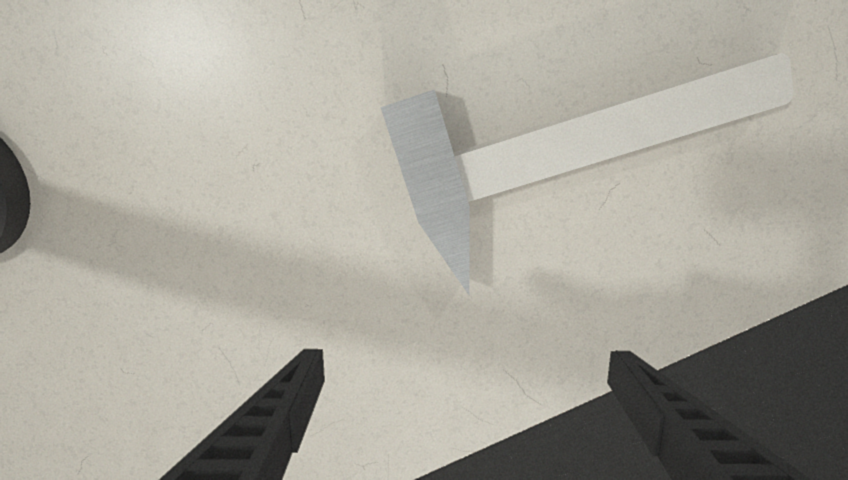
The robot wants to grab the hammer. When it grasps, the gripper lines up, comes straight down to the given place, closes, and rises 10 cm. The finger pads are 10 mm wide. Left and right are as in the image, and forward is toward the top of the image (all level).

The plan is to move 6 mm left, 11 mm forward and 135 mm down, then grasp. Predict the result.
It's held firmly, and lifts cleanly.

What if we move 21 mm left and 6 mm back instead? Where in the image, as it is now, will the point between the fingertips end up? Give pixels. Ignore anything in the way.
(389, 383)

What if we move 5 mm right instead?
(484, 365)
